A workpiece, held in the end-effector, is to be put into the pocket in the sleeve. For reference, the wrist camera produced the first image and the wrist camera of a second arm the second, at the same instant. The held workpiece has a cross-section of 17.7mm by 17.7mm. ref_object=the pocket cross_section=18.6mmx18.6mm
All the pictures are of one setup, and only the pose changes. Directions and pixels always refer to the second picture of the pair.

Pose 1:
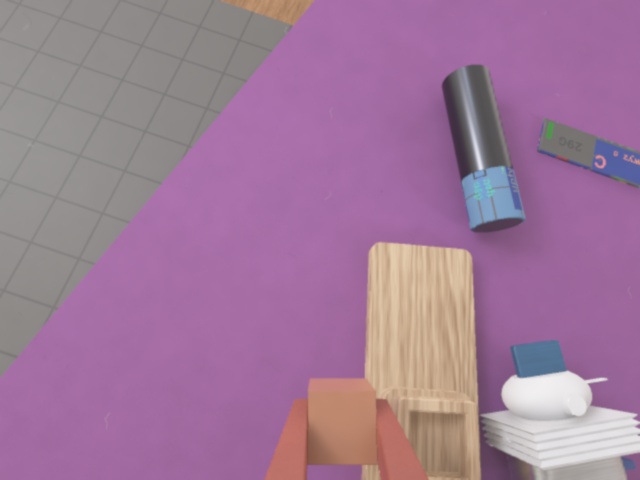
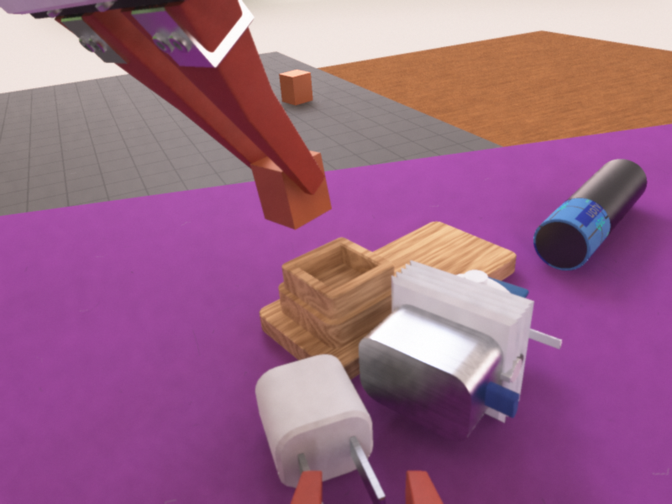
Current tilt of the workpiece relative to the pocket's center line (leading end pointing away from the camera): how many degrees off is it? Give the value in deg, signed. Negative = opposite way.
-1

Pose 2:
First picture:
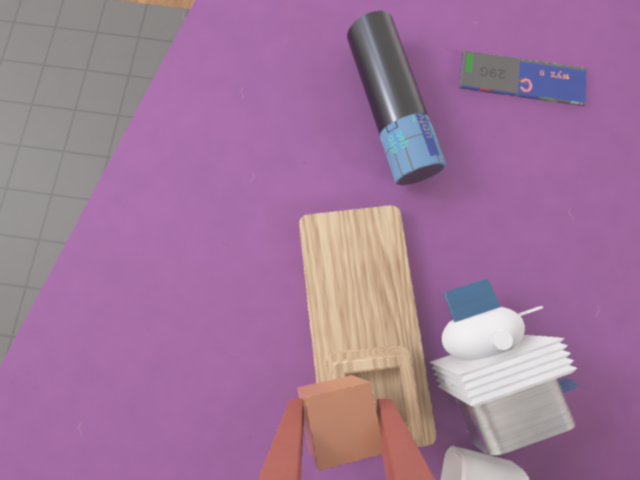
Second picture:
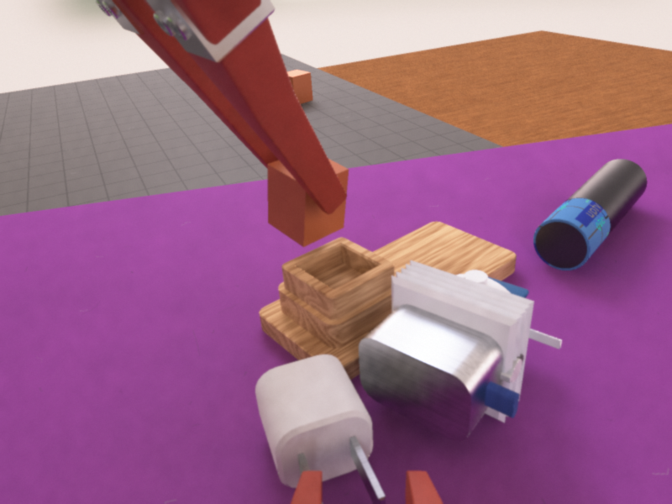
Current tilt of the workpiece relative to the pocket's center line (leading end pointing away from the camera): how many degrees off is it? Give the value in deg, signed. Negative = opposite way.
6

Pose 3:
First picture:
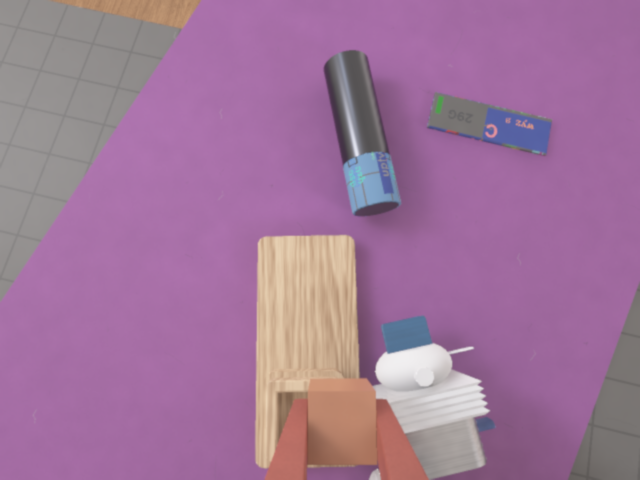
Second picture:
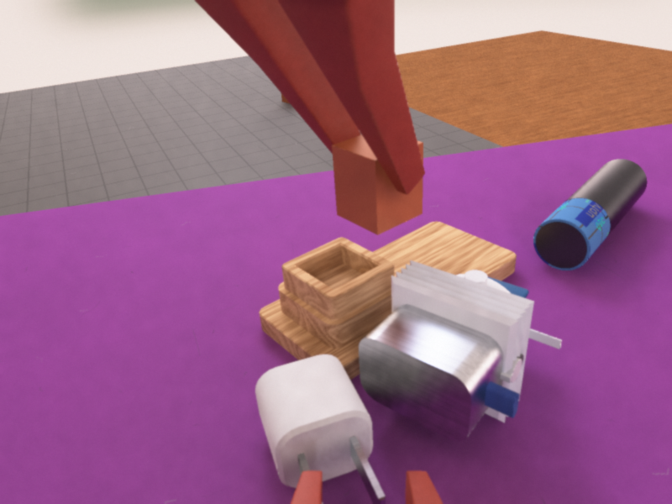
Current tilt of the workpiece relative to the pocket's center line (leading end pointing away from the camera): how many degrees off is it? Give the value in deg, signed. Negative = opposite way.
0

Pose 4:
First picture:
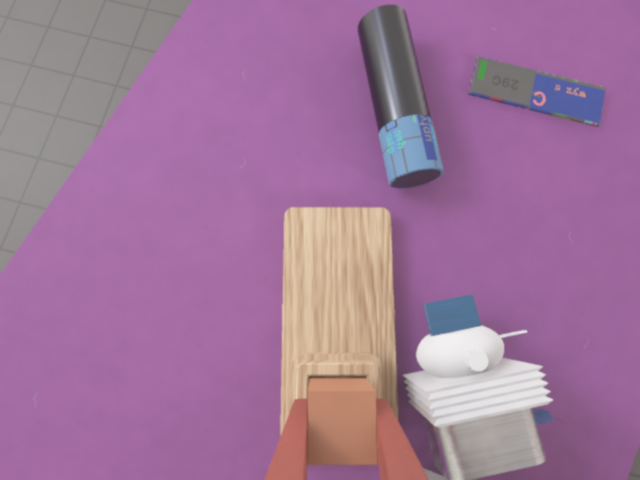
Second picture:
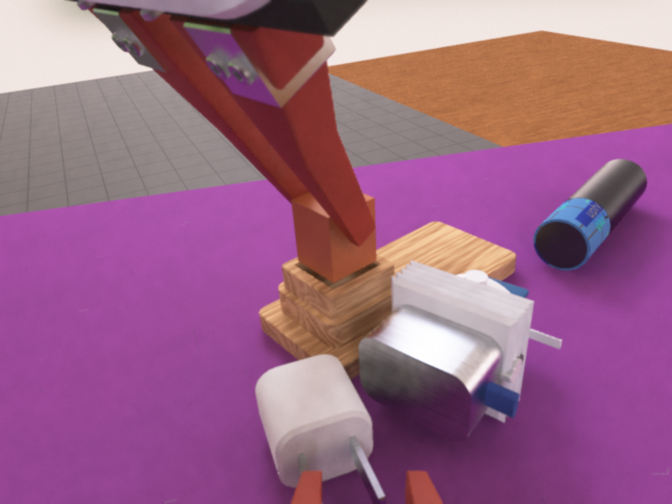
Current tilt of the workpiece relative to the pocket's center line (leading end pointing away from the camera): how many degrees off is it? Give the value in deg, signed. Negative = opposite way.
0
